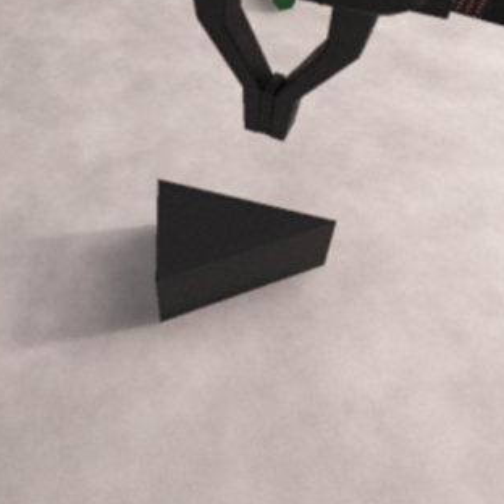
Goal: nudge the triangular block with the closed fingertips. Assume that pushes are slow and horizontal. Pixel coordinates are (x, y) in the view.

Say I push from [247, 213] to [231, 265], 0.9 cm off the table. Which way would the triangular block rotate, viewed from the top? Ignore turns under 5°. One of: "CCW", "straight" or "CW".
CW

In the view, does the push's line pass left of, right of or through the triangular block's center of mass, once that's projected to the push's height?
Right of it

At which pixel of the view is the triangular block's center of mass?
[215, 247]

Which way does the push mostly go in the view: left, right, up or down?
down
